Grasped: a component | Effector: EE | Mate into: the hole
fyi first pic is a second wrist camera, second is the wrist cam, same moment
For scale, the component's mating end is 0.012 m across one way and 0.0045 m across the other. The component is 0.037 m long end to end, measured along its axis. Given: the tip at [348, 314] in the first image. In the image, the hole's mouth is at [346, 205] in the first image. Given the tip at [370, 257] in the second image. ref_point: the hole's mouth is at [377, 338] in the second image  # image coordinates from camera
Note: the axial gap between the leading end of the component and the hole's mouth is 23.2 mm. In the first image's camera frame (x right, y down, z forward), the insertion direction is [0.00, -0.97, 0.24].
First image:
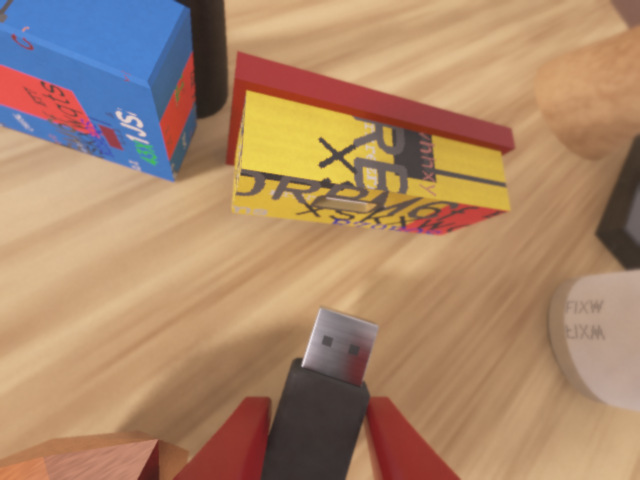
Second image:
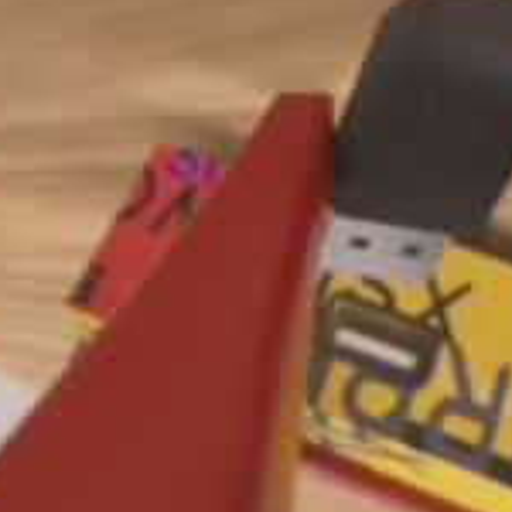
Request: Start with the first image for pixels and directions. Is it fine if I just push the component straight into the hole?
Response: Not yet. Tilt the component's tail end 19 degrees right and 8 degrees towards the camera, pivoting on its tip. Turn it 19 degrees clockwise, as seen from its tail end. Then guide it straight in.
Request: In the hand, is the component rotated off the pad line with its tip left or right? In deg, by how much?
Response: right, 18 degrees
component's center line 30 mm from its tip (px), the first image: [302, 465]
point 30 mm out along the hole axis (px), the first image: [349, 350]
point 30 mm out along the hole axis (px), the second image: [366, 229]
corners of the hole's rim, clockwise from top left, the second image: [336, 297], [435, 334], [420, 381], [319, 341]
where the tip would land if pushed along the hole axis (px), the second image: [378, 338]
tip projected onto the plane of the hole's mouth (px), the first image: [345, 205]
